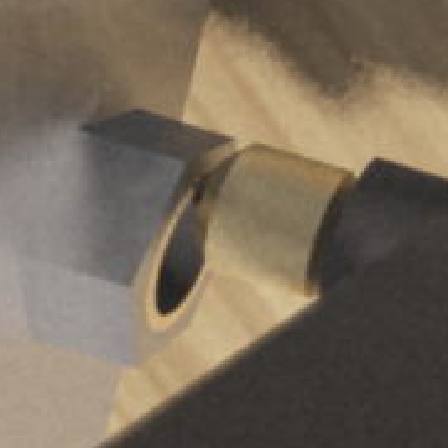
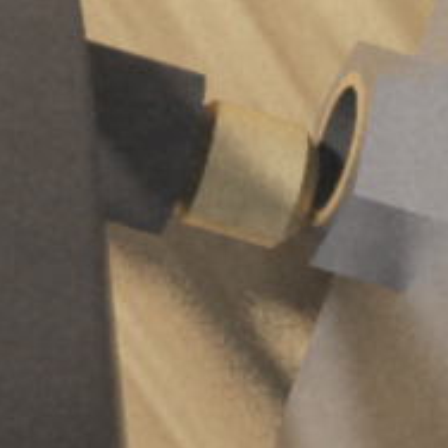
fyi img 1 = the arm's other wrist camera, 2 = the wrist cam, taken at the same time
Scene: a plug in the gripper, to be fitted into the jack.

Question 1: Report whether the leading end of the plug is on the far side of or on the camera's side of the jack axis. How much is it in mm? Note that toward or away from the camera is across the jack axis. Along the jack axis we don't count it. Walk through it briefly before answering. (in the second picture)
The second picture: tip at (303, 190), jack at (333, 148)
The first picture: tip at (216, 200), jack at (188, 249)
Let g be the gap along the axis, d the offset away from the second picture's camera, and s the offset downward in the second picture
s ≈ 5.3 mm
In the second picture it looks 1.9 mm out along the axis: 0.97 g + 0.25 d - 0.01 s = 1.9
In the first picture it looks -5.5 mm across the axis (down is positive): -0.65 d - 0.76 s = -5.5
Solving: g = 1.4 mm, d = 2.3 mm
=> 2.3 mm to the far side
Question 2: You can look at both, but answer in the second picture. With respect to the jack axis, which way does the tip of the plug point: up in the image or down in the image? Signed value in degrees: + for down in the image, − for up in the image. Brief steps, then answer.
Tip at (303, 190)
20 mm back along its center line: (127, 138)
If it were straight, that would be at (127, 138)
The difference has a component of 0.1 px down in the image
At about 9.42 px/mm, that's 0.1 / 9.42 = 0.0 mm
Its rear end leans asin(0.0 / 20) = 0° that way
=> 0
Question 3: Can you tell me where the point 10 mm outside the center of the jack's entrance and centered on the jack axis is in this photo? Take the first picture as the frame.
(283, 278)
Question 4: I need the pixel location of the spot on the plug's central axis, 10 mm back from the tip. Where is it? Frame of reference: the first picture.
(312, 228)
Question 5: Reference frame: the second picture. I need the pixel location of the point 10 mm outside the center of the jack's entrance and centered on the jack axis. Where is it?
(245, 121)
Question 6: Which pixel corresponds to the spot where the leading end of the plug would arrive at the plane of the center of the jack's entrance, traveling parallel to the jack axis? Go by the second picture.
(315, 194)
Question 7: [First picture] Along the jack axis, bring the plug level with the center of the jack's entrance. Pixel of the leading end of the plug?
(203, 196)
